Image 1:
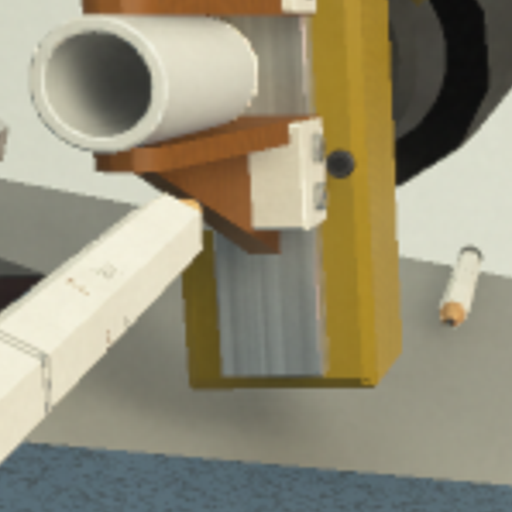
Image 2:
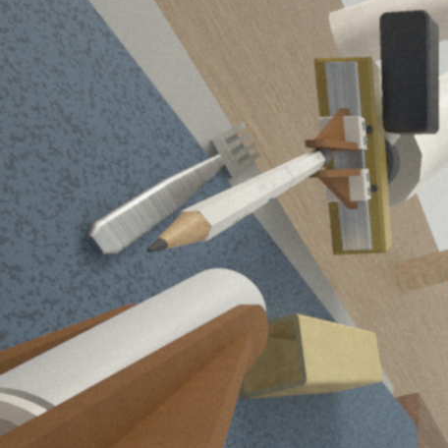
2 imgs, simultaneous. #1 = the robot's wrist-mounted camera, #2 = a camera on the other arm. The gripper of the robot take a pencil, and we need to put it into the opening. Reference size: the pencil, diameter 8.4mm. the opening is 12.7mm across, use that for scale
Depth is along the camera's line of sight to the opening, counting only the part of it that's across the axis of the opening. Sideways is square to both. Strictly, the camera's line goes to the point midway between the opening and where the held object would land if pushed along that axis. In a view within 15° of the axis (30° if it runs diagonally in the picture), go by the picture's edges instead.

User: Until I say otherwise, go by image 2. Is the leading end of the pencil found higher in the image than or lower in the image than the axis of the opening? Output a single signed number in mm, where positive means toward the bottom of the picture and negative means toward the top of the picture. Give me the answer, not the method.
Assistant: -16.4
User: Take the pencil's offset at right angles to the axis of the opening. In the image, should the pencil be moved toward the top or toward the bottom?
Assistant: Bottom
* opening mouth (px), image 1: (97, 85)
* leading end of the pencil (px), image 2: (149, 250)
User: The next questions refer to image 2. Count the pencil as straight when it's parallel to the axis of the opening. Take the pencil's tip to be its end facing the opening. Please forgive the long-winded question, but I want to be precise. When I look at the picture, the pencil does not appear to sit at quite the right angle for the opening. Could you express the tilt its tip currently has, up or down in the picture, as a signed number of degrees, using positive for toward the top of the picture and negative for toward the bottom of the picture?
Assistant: -6°
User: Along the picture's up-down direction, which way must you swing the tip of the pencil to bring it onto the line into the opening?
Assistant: Upward
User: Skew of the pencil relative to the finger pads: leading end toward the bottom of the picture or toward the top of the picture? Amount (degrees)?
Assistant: down, 8 degrees
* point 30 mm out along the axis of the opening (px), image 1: (2, 97)
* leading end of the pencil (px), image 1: (196, 204)
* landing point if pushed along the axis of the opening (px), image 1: (200, 202)
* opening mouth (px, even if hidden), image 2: (225, 307)
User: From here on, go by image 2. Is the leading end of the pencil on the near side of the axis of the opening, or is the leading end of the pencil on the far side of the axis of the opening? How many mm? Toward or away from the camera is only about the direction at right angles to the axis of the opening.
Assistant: far side, 7.8 mm
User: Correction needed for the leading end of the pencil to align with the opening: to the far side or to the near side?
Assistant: near side
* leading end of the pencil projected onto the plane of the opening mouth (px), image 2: (143, 252)
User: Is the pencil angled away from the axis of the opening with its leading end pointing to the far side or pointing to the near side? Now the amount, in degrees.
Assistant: near side, 1 degree
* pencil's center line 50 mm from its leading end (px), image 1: (99, 292)
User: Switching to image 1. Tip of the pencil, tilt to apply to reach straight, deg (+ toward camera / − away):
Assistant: 4°
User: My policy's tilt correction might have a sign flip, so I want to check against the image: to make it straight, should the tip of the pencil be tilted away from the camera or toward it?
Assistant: The tip should be tilted toward the camera.
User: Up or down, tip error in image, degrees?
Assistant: Up 4°
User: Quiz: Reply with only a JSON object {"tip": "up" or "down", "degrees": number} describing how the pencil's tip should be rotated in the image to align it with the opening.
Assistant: {"tip": "down", "degrees": 4}
